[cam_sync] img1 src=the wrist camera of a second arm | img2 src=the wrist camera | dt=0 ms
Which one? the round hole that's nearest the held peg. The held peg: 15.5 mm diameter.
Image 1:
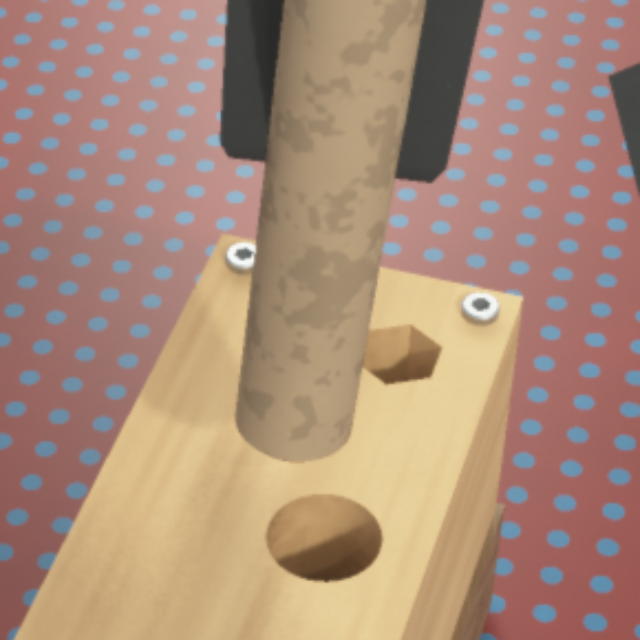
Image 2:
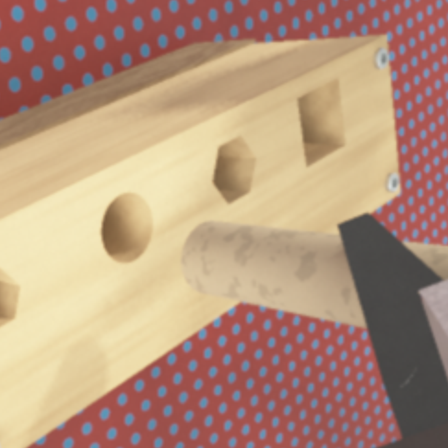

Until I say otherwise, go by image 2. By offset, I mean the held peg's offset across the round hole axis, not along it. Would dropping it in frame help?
No

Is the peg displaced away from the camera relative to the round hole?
Yes

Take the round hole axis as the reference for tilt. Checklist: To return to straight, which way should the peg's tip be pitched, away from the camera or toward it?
The tip should be pitched 7° toward the camera.
